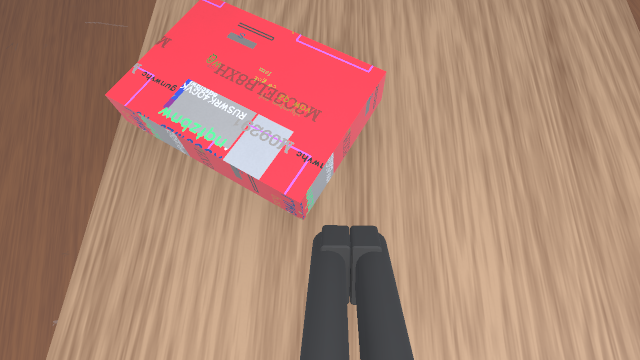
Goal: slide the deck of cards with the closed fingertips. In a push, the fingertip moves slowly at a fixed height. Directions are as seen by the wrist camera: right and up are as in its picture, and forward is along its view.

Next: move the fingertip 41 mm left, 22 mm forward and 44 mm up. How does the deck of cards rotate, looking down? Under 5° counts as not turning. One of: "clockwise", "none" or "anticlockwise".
clockwise

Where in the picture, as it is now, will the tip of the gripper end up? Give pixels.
(242, 133)

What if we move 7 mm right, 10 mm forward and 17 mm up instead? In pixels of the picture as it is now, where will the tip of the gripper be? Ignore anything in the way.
(365, 201)

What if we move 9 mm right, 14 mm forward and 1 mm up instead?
(370, 243)

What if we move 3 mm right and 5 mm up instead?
(357, 239)

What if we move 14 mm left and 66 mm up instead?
(308, 62)

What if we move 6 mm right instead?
(367, 253)
